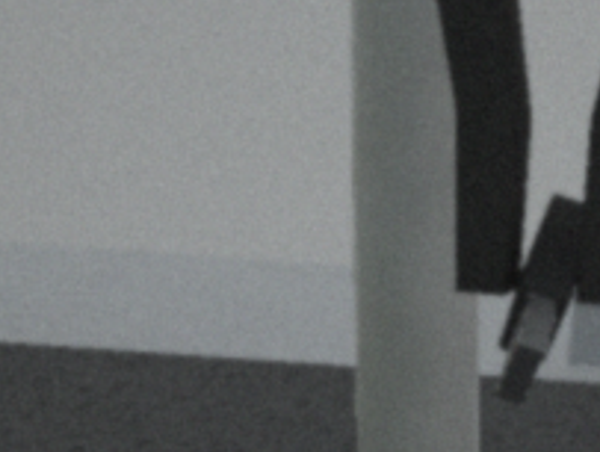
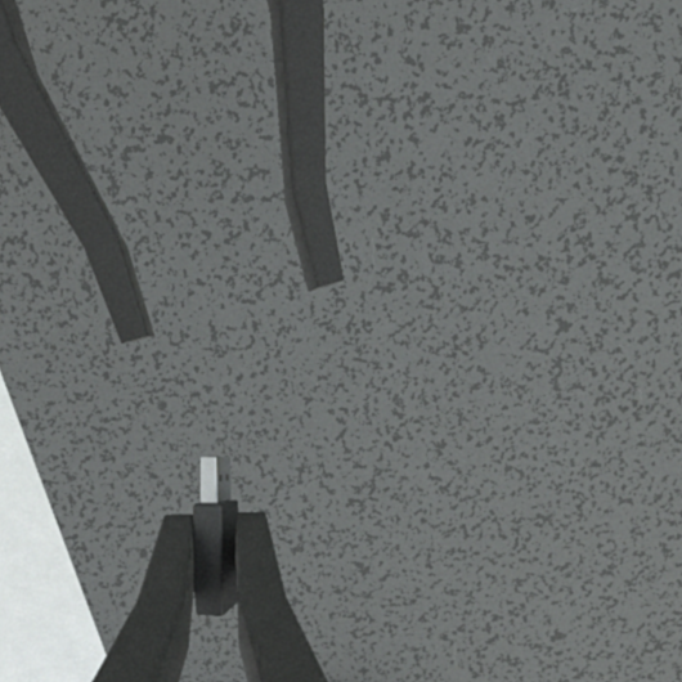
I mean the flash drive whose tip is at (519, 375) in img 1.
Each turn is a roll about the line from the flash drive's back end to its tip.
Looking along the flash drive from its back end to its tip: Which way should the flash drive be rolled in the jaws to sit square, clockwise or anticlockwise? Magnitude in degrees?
18 degrees clockwise
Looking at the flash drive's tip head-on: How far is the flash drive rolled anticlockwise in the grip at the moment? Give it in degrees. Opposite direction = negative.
-18
